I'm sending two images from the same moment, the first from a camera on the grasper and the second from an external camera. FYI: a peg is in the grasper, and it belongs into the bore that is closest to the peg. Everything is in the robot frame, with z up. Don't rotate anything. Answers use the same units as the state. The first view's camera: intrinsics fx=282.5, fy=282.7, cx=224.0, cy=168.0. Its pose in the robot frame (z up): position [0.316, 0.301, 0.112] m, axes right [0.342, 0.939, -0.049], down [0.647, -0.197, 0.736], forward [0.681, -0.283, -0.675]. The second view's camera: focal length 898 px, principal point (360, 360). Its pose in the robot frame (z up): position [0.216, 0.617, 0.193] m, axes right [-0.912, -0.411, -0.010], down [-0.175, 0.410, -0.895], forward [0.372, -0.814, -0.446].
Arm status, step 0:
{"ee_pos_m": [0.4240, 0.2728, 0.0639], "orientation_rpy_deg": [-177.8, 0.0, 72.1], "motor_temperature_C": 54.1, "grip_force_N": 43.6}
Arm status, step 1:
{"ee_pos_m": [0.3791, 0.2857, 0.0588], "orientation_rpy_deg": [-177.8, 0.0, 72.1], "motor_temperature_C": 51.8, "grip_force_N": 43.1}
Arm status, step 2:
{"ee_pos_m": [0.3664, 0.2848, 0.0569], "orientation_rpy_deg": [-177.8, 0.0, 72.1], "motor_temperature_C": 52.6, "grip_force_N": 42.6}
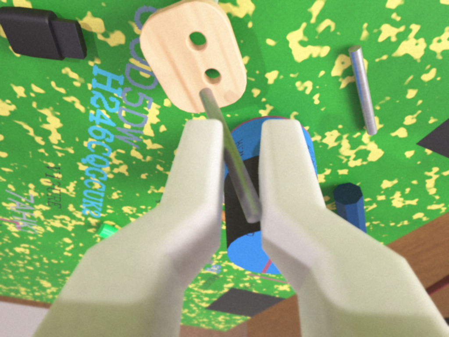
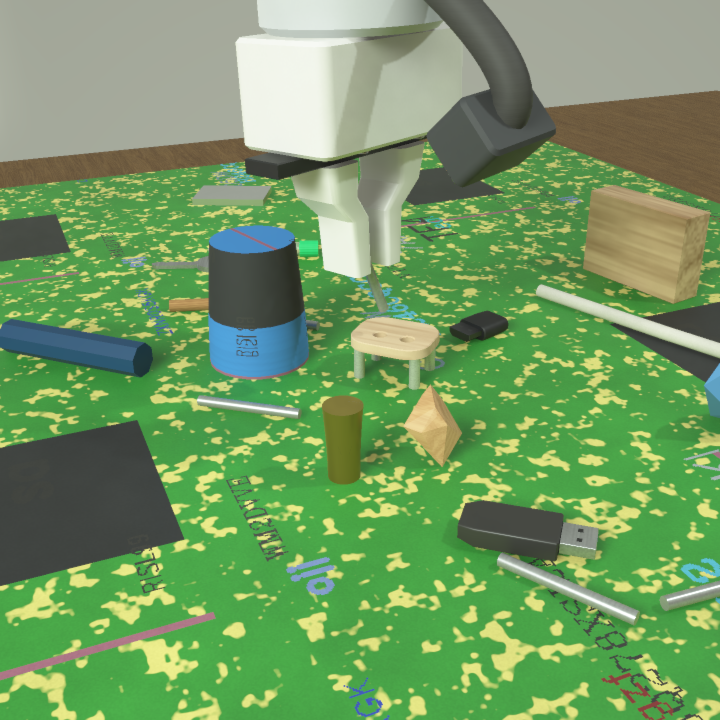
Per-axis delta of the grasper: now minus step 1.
[-0.0127, -0.0009, -0.0019]
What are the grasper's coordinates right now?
[0.3664, 0.2848, 0.0569]
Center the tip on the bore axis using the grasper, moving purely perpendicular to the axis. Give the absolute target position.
[0.3680, 0.2853, 0.0569]
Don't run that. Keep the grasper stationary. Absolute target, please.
[0.3664, 0.2848, 0.0569]
